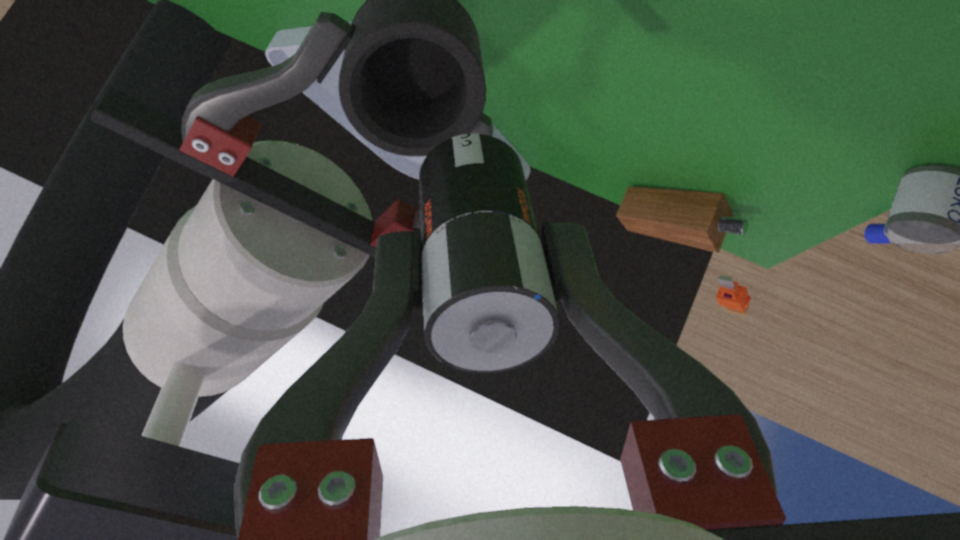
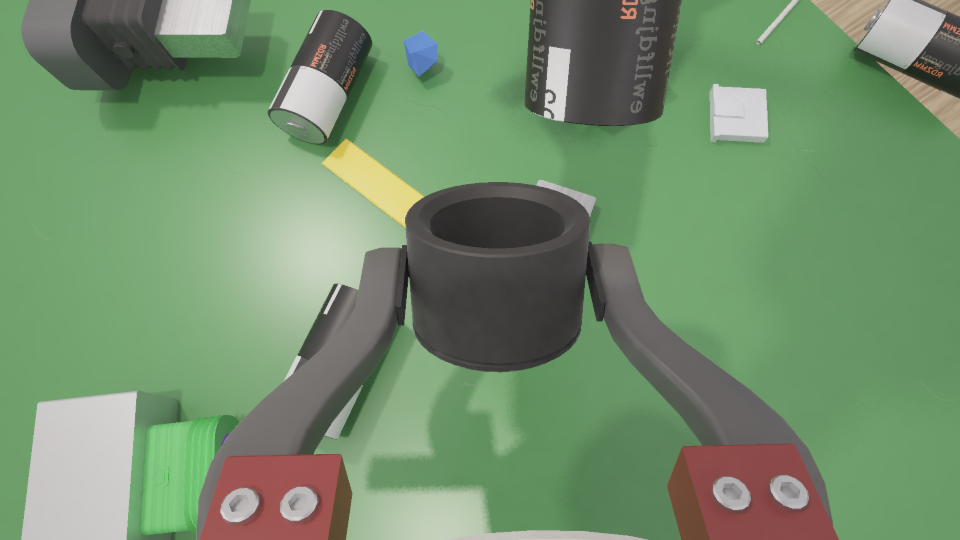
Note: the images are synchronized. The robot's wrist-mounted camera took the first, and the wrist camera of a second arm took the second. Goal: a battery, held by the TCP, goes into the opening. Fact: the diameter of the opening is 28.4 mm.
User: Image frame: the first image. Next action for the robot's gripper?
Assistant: Shift the battery 14 mm left and 11 mm closer to the camera. Then push it straight in.
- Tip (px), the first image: x=471, y=178
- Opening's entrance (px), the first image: x=413, y=94
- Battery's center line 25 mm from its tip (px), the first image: x=480, y=245
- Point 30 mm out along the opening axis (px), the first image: x=411, y=159
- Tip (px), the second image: x=592, y=108
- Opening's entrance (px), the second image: x=497, y=213
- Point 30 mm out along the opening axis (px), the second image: x=497, y=63
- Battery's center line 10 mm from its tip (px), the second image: x=598, y=53
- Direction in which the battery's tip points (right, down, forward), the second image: [-0.03, 0.88, 0.48]
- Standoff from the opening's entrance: 22 mm
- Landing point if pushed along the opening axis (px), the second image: x=584, y=213
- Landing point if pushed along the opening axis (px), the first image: x=467, y=132
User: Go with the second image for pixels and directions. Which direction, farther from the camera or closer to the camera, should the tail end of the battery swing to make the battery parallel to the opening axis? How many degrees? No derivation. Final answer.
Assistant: 0°
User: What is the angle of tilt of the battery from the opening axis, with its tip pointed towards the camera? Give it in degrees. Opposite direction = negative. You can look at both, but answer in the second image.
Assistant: 0
